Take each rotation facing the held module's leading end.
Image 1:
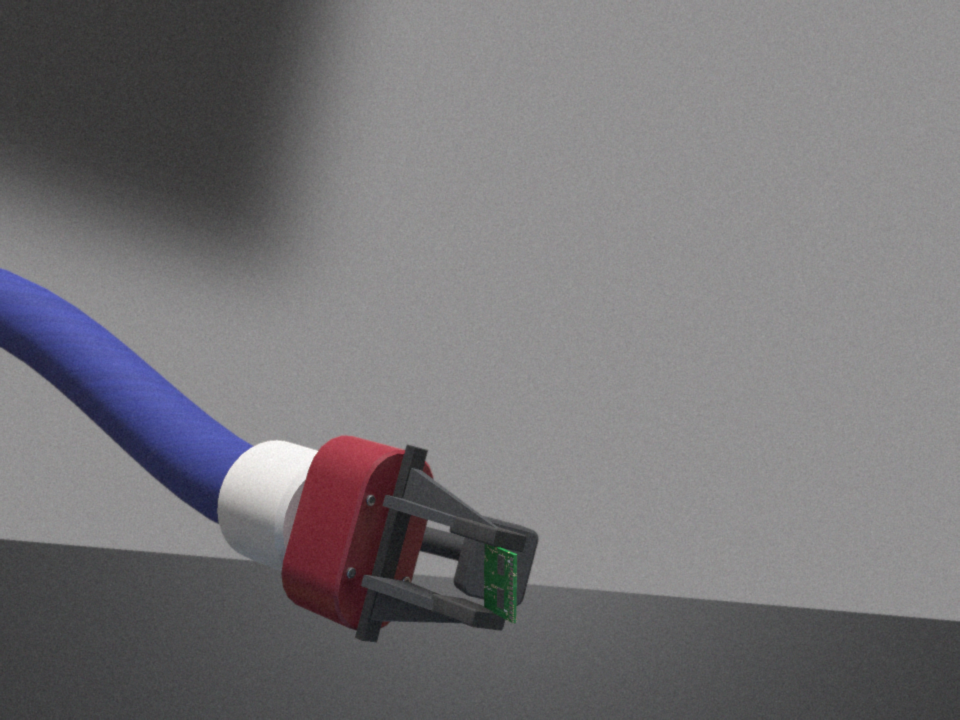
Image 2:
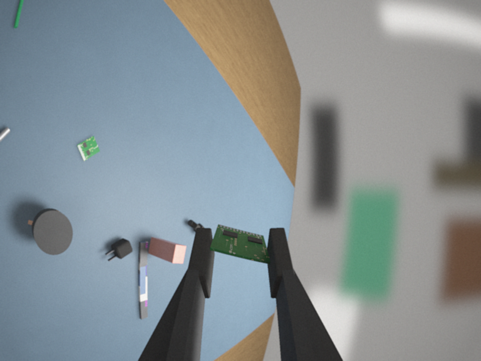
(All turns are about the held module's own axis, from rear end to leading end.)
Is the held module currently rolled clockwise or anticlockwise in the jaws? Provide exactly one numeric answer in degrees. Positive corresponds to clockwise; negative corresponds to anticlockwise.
-15
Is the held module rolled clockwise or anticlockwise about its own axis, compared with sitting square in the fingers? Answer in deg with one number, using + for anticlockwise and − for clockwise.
15
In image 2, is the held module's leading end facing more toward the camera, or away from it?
Away
